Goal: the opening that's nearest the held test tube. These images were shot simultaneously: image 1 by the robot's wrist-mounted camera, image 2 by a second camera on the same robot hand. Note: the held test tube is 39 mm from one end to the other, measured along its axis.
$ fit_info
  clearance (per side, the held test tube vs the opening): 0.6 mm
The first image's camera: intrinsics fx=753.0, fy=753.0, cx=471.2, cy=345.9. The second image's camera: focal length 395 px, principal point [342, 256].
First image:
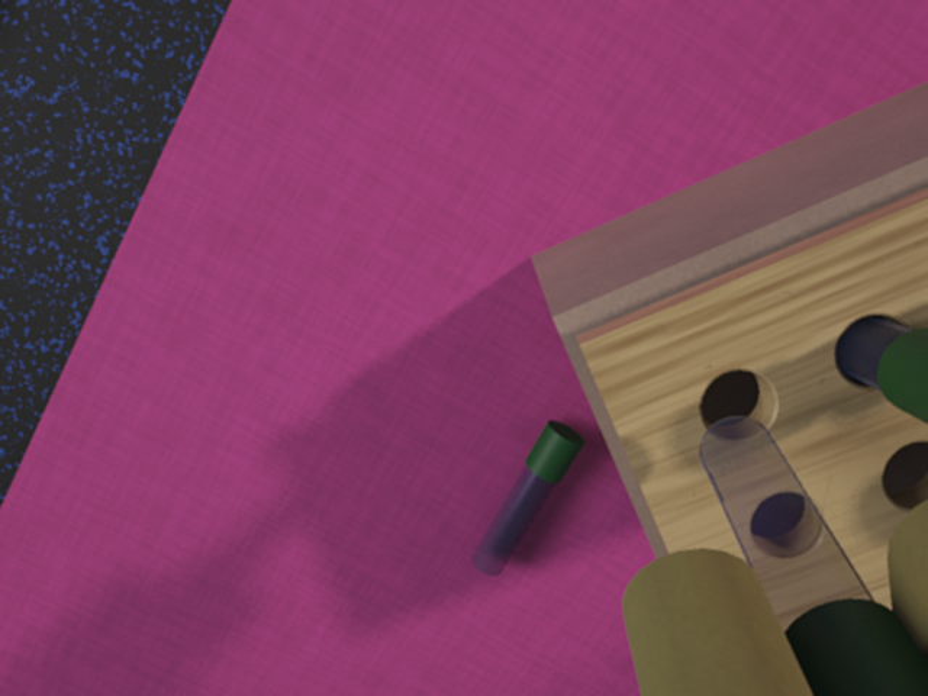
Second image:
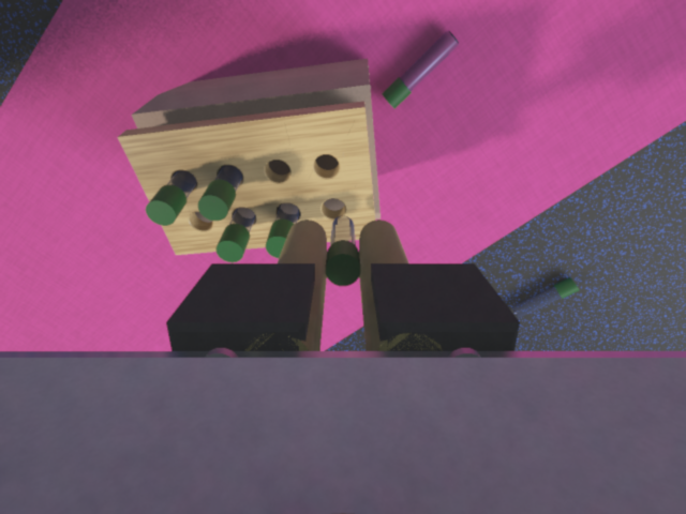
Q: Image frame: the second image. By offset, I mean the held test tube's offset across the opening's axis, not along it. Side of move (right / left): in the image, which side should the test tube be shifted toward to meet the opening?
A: Left
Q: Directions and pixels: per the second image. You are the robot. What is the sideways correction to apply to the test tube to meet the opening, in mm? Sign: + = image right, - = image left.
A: -4.0 mm
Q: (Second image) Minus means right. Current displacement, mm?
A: -4.0 mm
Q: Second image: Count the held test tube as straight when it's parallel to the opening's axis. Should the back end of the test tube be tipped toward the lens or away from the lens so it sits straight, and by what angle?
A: Away from the lens, 16°
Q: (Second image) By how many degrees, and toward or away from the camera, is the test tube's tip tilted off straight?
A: 16 degrees, away from the camera.
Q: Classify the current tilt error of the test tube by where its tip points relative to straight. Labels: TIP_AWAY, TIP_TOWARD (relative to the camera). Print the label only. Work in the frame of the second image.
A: TIP_AWAY
